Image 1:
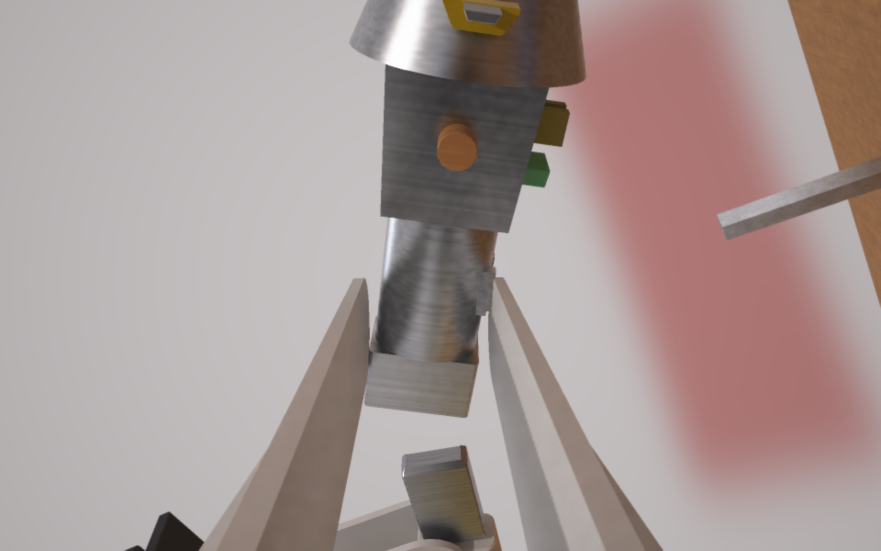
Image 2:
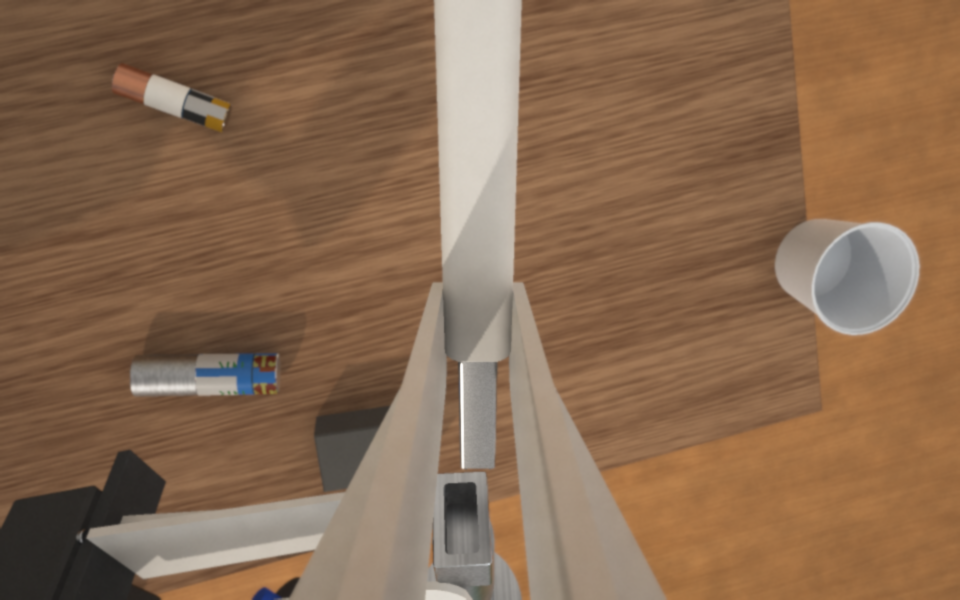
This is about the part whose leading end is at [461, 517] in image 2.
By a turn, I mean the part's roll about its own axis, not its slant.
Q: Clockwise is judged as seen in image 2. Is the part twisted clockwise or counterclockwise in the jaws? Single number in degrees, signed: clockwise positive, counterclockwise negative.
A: -3

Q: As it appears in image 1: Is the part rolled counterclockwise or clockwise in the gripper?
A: Clockwise

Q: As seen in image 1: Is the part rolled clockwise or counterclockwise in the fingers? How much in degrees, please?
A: Clockwise, 3°

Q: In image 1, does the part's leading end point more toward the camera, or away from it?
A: Away
